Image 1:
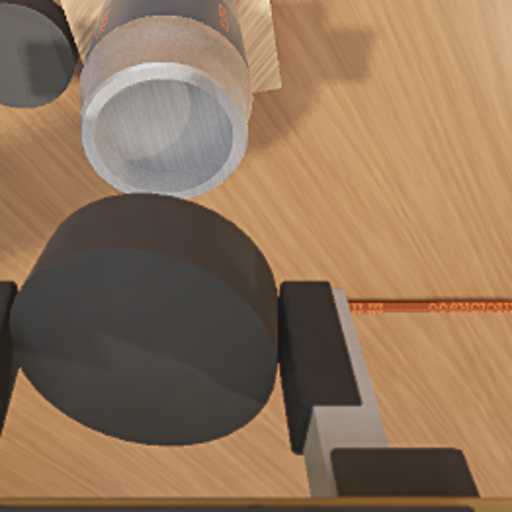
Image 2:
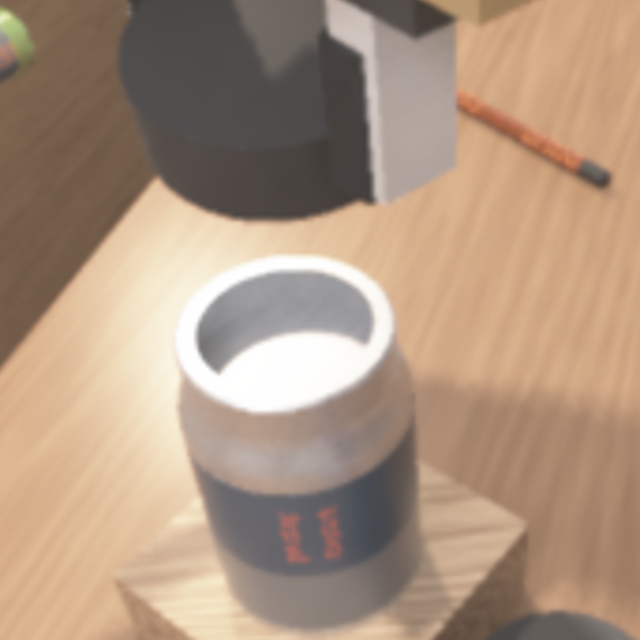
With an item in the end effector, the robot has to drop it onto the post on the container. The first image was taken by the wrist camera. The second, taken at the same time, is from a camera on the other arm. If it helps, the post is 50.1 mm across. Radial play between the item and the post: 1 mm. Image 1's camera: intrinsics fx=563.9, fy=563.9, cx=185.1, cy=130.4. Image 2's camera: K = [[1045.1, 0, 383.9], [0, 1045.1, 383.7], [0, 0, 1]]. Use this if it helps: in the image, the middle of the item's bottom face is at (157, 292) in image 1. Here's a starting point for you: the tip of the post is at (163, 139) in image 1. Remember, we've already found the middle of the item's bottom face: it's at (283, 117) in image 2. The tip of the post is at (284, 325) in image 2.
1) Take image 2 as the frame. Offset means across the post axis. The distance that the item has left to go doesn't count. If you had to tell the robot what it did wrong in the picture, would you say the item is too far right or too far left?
I'd say it's too far right.

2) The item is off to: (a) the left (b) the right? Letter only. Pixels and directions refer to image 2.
b

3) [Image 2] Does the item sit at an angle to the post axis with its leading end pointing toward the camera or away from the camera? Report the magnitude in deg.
away, 11 degrees

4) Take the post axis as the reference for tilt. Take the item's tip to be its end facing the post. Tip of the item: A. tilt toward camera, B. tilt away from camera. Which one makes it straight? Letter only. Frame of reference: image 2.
A

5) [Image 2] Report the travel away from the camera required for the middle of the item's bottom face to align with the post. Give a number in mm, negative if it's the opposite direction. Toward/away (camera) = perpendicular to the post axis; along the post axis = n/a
-3.7
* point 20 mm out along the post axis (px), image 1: (161, 183)
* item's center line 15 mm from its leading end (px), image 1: (142, 343)
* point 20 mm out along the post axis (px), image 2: (272, 255)
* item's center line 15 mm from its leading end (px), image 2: (272, 54)
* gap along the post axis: 50.1 mm
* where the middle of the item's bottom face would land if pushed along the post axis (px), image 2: (310, 310)
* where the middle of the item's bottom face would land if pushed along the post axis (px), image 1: (164, 159)

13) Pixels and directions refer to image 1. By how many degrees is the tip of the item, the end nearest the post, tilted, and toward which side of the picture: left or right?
9° to the right

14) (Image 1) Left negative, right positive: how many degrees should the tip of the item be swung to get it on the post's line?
-9°
